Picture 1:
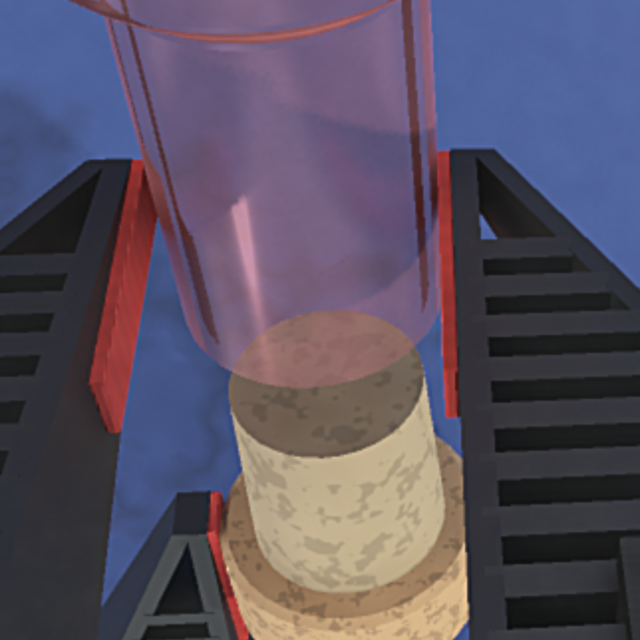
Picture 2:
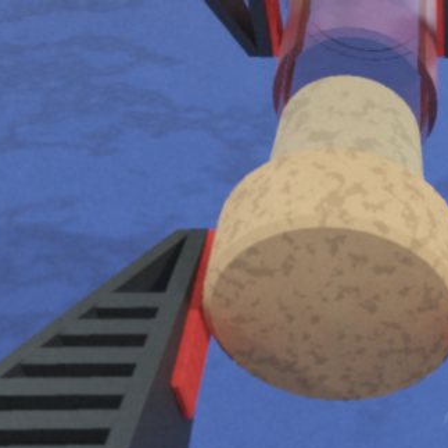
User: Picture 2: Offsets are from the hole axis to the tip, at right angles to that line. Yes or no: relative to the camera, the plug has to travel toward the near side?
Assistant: No
